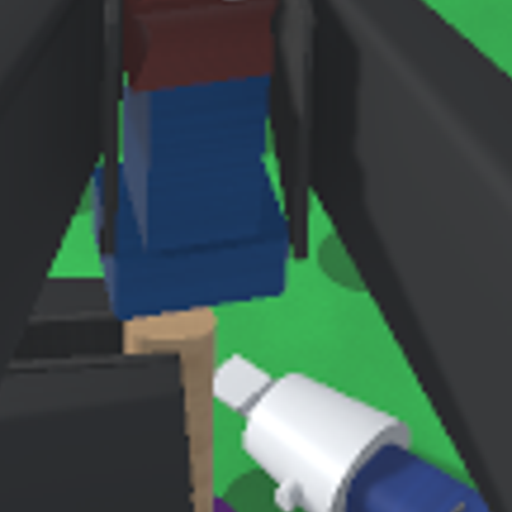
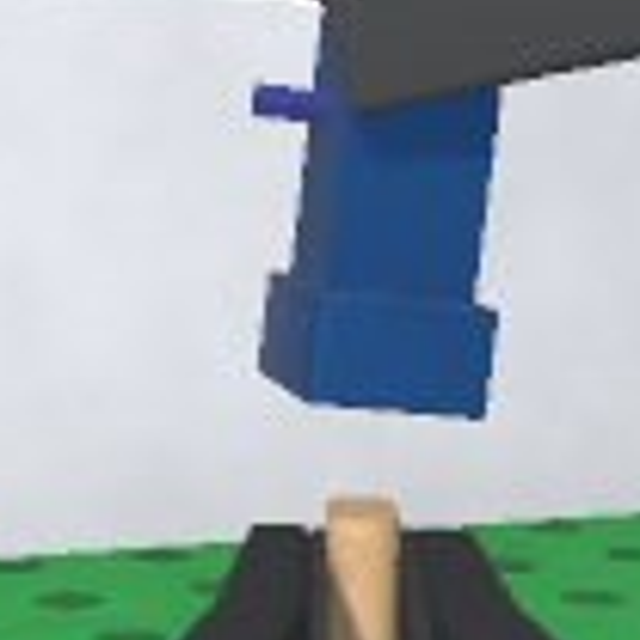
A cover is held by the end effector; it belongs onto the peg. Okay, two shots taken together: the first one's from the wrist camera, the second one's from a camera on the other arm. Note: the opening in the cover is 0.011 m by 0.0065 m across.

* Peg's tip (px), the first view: x=170, y=319
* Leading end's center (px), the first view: x=187, y=258
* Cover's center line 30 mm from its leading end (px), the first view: x=195, y=47
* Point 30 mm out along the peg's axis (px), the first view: x=170, y=100
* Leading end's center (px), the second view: x=366, y=395
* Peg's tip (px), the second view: x=362, y=508
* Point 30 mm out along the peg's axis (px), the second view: x=373, y=133
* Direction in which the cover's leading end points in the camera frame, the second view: [-0.12, 0.99, 0.07]
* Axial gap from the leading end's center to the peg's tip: 9 mm
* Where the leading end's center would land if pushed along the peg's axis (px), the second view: x=363, y=503
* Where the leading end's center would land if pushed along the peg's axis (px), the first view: x=186, y=320
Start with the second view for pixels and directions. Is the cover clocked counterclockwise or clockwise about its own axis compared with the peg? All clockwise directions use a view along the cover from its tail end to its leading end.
Counterclockwise
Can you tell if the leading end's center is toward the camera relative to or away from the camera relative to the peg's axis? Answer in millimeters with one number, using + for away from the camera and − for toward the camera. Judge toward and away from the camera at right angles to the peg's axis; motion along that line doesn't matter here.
2
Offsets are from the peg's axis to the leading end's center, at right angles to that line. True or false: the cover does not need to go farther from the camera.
True
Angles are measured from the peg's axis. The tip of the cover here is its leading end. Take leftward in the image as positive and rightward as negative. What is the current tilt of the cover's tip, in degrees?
5°
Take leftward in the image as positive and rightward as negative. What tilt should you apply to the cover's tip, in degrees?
-5°
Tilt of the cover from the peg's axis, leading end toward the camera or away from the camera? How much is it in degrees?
Toward, 2°
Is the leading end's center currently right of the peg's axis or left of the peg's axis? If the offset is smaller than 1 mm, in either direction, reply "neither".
neither
